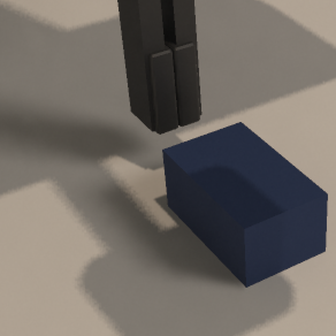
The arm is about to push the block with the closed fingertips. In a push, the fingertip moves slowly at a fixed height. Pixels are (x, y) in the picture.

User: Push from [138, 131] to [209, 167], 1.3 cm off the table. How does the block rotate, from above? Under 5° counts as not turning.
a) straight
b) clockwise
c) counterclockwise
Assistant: a
